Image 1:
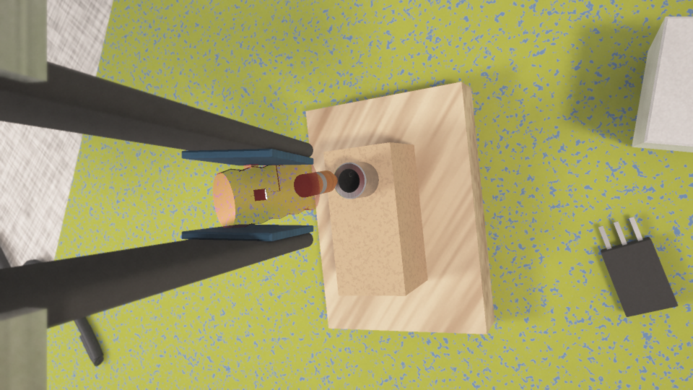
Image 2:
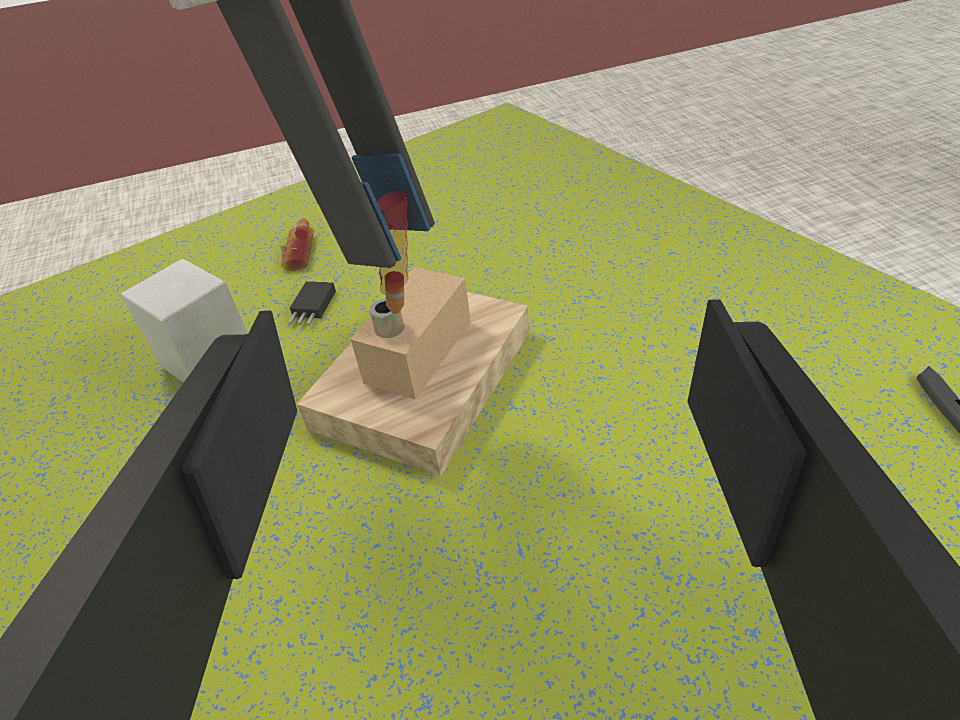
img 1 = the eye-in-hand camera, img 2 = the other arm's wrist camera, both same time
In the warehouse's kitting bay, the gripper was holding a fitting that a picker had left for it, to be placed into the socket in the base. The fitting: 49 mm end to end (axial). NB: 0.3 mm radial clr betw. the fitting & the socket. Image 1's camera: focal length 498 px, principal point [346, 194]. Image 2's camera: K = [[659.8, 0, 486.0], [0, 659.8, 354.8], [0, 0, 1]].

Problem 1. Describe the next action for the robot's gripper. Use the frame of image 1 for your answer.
Swing the fitting's rear end 4° up in the image and 7° closer to the camera, pivoting on its leading end. Shift the fitting 0.6 mm down in the image and 5.7 mm closer to the camera. Then guide it straight in.

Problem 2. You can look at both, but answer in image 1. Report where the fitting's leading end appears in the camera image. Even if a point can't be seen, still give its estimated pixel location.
[333, 180]

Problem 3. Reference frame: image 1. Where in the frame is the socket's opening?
[348, 180]

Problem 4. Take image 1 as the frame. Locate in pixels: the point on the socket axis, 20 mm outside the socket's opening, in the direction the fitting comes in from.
[319, 183]

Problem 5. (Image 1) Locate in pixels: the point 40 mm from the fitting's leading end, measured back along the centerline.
[249, 196]

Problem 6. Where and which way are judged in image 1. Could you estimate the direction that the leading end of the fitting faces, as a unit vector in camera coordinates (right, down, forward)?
[0.54, -0.13, 0.83]

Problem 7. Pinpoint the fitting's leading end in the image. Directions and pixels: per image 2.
[395, 310]

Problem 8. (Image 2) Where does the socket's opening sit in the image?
[384, 307]

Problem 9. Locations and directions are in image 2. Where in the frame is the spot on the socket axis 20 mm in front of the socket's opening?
[374, 266]

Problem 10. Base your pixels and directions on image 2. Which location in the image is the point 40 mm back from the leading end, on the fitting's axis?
[392, 222]

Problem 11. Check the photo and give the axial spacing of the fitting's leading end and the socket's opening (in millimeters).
0.4 mm

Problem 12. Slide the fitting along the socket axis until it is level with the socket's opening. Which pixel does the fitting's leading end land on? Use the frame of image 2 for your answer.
[395, 311]

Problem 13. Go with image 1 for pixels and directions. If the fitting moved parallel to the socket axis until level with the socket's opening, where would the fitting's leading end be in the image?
[333, 180]
